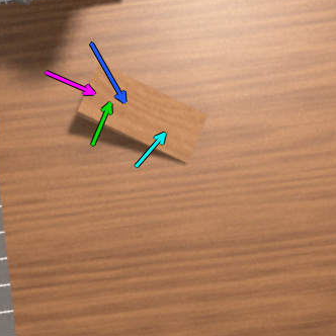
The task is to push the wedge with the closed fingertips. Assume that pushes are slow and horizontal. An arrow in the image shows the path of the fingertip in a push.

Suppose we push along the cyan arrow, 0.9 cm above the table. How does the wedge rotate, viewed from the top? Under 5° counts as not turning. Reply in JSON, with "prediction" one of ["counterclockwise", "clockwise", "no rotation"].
{"prediction": "counterclockwise"}
